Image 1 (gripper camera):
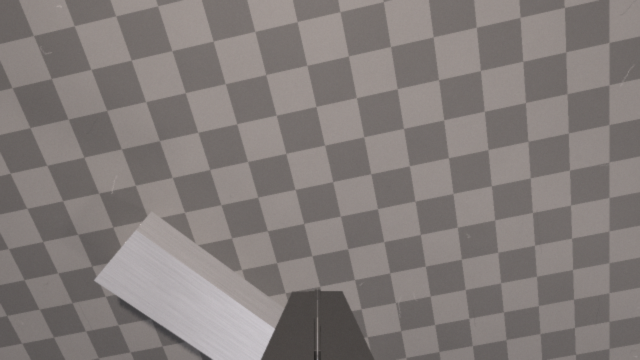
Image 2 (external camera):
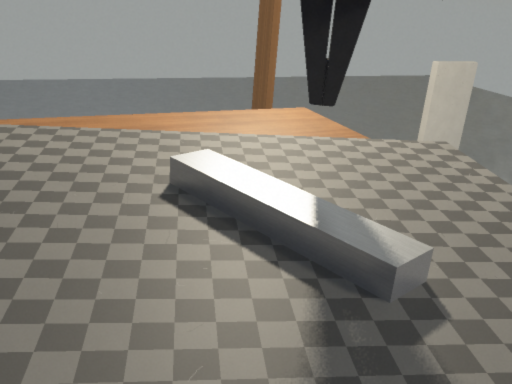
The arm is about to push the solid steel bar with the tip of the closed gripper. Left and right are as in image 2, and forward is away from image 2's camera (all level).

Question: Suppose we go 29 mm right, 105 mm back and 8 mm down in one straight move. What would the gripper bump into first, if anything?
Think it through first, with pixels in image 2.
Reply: Path of the gripper's tip: (321, 104) to (407, 178)
Height above the table: 58 mm to 49 mm
Nothing is in the way.
Answer: Nothing
